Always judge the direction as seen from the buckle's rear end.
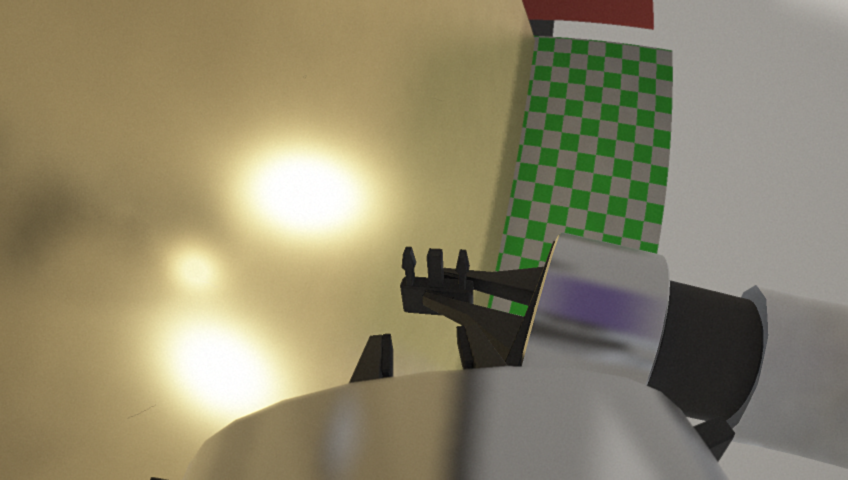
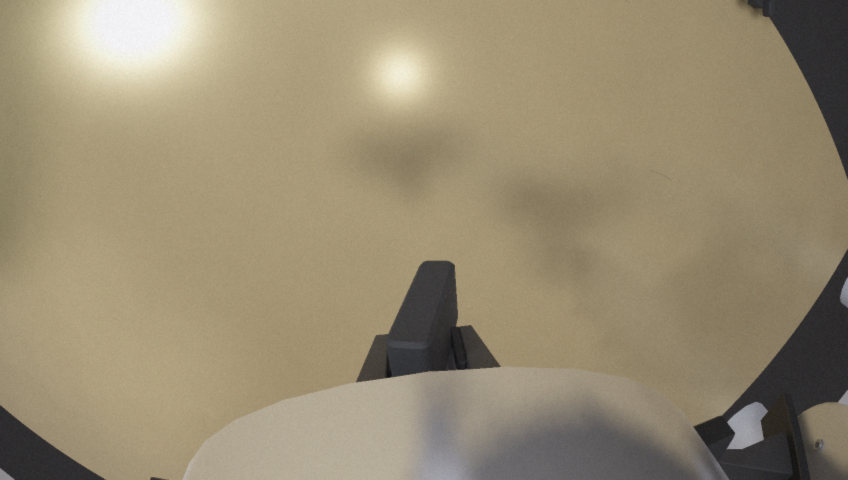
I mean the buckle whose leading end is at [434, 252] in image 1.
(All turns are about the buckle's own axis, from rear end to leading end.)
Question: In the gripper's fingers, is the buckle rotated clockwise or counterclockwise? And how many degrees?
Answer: Clockwise, 15.8 deg
